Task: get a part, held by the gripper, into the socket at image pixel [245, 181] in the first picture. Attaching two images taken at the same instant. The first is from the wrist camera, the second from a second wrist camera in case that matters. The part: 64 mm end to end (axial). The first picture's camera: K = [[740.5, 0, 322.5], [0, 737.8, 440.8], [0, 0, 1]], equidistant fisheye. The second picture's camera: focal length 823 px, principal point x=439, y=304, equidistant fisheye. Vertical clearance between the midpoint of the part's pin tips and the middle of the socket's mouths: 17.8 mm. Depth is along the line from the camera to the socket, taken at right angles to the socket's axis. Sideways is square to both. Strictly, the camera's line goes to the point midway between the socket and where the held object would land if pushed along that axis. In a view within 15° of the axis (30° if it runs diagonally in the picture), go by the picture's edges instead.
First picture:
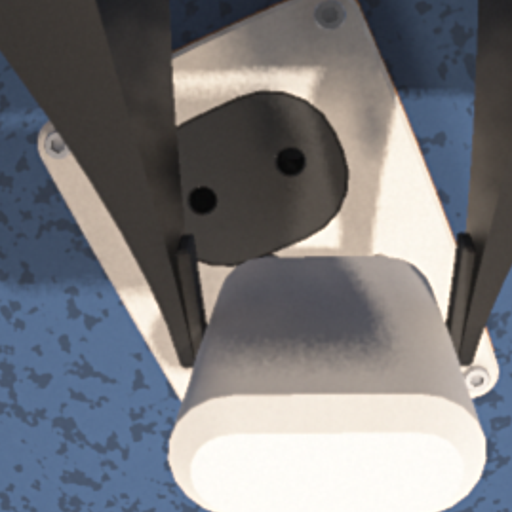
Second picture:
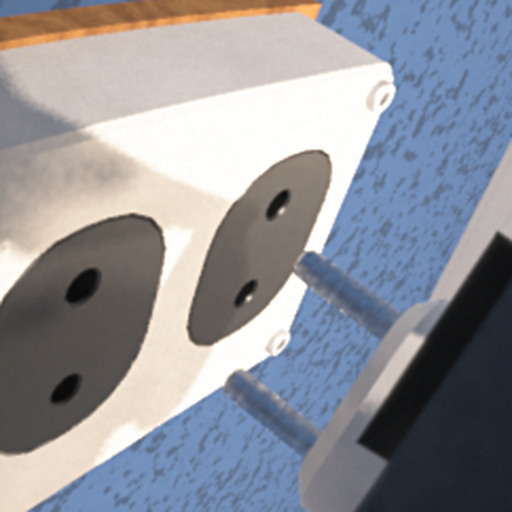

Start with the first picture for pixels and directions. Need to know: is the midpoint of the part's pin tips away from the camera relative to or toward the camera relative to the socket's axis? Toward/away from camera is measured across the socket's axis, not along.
away

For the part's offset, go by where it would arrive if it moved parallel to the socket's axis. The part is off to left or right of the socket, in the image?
Right

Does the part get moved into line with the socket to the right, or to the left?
left

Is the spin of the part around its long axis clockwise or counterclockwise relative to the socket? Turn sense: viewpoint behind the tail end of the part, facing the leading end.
clockwise

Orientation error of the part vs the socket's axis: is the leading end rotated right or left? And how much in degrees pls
0.0°

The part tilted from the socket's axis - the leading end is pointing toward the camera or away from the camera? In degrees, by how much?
0.0°
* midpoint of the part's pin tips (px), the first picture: x=325, y=264
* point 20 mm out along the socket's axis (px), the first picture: x=234, y=207
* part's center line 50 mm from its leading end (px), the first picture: x=326, y=406
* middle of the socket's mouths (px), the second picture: x=73, y=342
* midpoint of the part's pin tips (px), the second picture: x=265, y=321
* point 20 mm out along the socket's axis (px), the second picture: x=177, y=436
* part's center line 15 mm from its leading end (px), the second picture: x=353, y=389
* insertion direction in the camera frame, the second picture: [-0.80, -0.57, 0.20]
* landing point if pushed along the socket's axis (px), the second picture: x=172, y=247
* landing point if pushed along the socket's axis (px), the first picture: x=325, y=234

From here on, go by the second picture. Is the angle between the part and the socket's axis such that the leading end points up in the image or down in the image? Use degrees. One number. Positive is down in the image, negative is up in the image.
0.0
